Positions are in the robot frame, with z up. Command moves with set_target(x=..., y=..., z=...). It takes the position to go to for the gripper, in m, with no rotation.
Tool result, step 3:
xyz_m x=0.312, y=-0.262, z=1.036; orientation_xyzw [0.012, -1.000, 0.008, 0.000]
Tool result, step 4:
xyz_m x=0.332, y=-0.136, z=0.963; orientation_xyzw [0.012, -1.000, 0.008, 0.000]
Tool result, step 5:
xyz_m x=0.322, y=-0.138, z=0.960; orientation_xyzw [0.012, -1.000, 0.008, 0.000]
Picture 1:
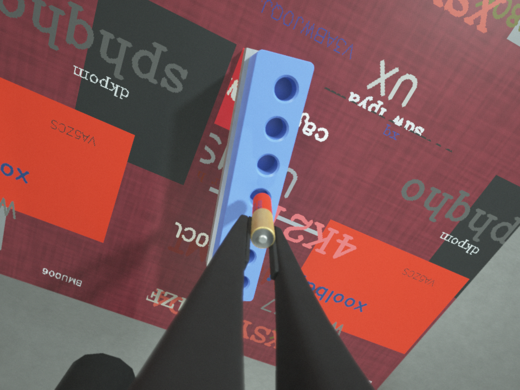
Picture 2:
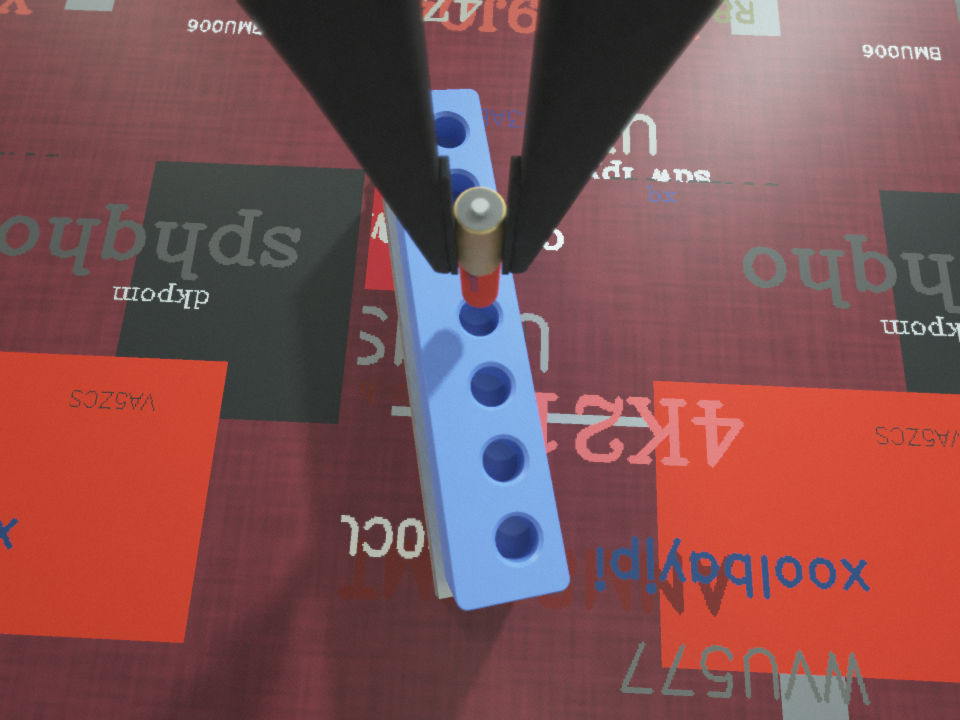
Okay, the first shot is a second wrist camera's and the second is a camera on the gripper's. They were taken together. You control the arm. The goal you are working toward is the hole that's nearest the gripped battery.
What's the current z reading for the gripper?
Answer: 0.960 m
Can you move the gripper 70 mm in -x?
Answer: set_target(x=0.252, y=-0.138, z=0.960)
